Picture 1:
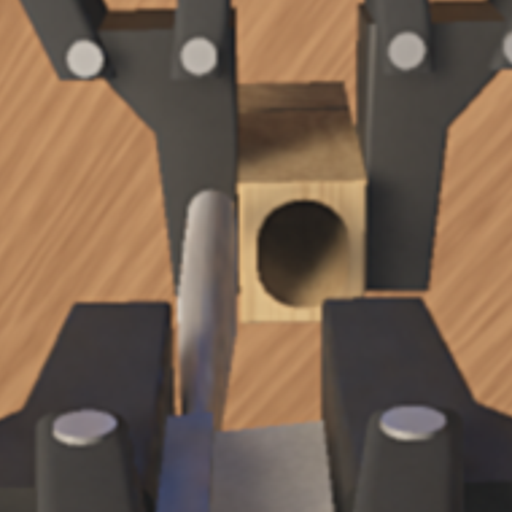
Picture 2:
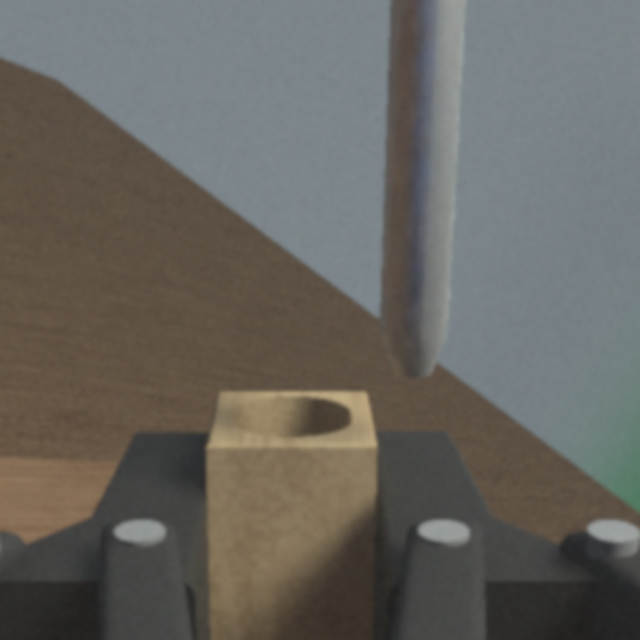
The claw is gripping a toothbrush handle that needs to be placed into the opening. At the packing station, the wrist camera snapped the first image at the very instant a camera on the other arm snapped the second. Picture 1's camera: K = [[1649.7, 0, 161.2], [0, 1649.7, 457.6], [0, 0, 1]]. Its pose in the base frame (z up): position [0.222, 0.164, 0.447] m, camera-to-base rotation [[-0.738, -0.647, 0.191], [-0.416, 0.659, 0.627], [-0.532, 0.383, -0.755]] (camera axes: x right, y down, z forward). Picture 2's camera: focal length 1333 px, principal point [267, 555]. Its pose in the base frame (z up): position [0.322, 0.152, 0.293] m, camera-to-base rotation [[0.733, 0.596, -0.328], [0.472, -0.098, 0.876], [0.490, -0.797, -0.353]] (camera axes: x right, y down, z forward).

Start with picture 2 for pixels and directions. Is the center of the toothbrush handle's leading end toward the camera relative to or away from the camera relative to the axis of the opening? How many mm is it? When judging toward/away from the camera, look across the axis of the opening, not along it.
toward, 8 mm
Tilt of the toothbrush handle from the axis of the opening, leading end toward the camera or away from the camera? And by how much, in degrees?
away, 4°
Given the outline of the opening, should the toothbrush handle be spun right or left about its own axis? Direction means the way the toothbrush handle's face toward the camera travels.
left
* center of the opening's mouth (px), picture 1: [302, 254]
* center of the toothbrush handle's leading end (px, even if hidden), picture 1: [214, 216]
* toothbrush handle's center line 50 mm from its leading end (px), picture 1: [205, 346]
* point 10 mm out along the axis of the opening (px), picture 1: [305, 281]
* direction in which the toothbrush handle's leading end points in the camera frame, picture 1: [0.05, -0.40, 0.92]
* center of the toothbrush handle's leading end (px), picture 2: [411, 369]
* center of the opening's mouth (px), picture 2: [291, 415]
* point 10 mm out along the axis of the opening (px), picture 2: [291, 322]
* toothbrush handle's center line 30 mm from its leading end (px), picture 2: [425, 45]
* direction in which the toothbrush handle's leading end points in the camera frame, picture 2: [0.00, 0.90, 0.43]
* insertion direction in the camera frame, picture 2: [0.01, 0.93, 0.37]
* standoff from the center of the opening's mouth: 7 mm
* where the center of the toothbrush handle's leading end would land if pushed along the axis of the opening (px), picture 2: [408, 437]
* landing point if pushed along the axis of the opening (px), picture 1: [214, 199]
